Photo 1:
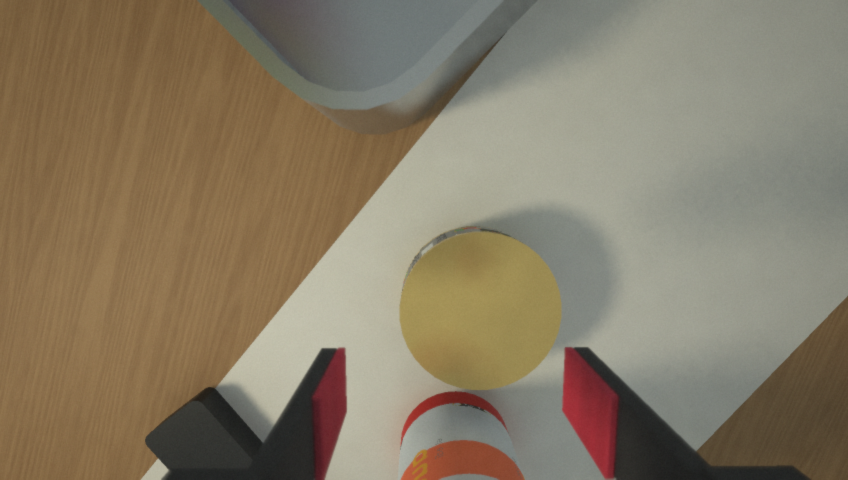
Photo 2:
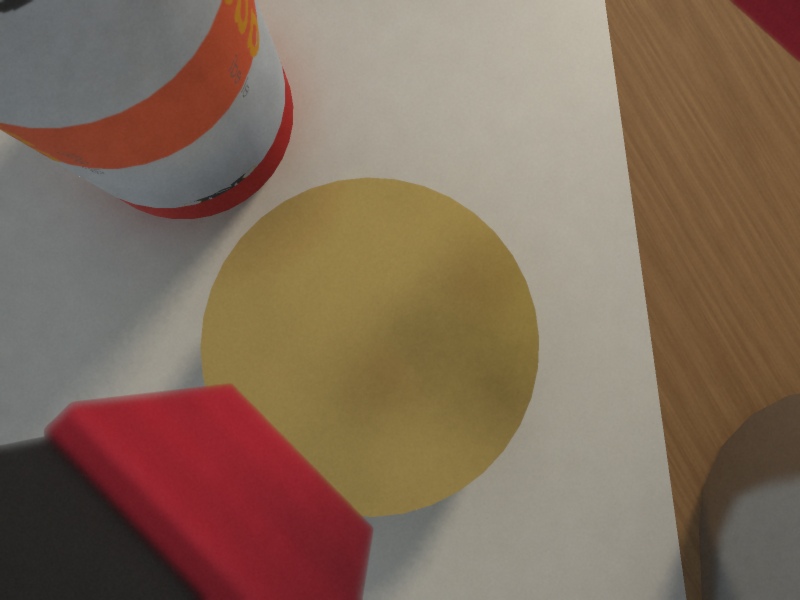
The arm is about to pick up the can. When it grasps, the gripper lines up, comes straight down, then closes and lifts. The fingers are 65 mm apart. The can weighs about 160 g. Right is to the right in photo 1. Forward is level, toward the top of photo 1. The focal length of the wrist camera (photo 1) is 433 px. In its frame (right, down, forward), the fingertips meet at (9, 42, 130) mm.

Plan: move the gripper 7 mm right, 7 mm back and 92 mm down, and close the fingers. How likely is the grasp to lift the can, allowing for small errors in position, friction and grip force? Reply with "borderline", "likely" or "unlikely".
unlikely

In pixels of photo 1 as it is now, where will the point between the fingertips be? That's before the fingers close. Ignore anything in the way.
(455, 312)

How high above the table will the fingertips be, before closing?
39 mm

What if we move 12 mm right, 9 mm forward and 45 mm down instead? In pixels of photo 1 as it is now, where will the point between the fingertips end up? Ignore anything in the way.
(475, 309)

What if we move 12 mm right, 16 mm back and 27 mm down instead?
(481, 387)

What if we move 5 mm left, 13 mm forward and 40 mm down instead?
(433, 300)

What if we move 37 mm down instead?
(447, 336)

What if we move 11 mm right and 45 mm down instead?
(473, 328)

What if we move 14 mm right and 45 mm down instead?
(480, 329)

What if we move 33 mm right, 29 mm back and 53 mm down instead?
(522, 389)
